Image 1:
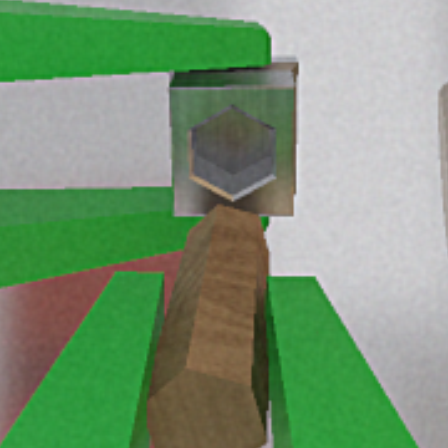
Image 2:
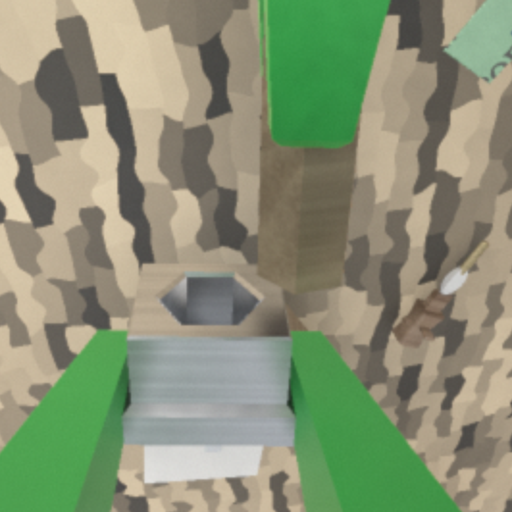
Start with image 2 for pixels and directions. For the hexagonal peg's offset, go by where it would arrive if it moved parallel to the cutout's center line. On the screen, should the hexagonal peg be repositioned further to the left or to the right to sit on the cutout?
It should be repositioned further to the left.
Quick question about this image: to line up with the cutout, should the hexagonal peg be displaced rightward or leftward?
It should be displaced leftward.
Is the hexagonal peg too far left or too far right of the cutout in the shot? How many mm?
Right, 15.9 mm
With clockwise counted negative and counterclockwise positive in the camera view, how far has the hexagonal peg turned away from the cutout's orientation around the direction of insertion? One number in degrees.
+15°
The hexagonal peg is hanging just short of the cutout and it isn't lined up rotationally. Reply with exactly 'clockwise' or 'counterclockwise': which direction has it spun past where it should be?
counterclockwise
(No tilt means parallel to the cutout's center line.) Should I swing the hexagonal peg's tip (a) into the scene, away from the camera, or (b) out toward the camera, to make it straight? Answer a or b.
b
